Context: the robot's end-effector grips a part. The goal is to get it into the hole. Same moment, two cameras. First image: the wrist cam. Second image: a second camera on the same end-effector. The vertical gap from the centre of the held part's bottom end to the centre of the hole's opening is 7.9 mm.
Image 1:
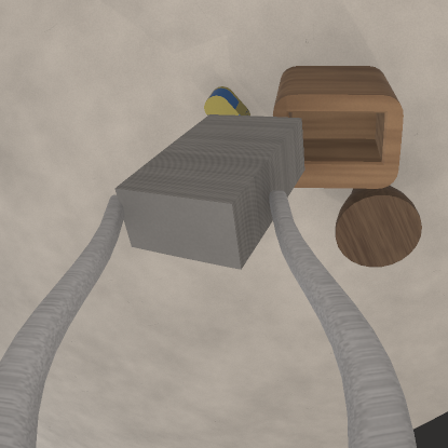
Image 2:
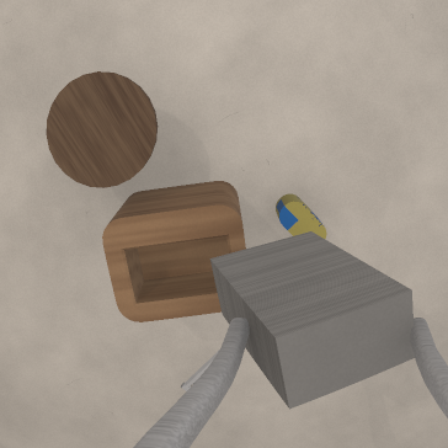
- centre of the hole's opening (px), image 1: (337, 138)
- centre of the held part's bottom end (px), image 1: (256, 141)
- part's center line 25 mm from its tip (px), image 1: (231, 168)
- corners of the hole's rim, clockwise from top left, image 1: (288, 113), (385, 113), (382, 162), (290, 161)
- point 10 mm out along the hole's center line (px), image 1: (338, 148)
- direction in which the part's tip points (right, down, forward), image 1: [0.44, -0.48, 0.76]
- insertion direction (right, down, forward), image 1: [0.19, -0.50, 0.84]
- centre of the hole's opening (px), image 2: (179, 271)
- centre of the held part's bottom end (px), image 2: (266, 272)
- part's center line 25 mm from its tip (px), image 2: (292, 296)
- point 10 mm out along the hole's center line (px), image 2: (177, 281)
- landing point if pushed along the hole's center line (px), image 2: (265, 265)
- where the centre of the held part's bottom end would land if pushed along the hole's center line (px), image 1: (258, 134)
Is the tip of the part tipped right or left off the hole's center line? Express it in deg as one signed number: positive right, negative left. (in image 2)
-14.8
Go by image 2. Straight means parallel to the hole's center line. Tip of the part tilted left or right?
Left
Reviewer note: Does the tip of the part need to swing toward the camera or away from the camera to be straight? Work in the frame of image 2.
The tip needs to swing 1.6° toward the camera.
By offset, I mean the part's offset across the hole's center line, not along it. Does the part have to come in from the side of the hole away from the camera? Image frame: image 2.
No
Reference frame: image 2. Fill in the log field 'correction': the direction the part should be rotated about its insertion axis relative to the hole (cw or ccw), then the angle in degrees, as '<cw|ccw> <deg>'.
cw 2.5
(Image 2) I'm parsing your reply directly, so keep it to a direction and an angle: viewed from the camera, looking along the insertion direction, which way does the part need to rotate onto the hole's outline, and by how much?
clockwise 2.5°
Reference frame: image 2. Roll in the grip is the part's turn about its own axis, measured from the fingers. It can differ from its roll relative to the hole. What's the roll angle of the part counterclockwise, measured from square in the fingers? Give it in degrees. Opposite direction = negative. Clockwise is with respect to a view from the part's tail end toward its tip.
7.2
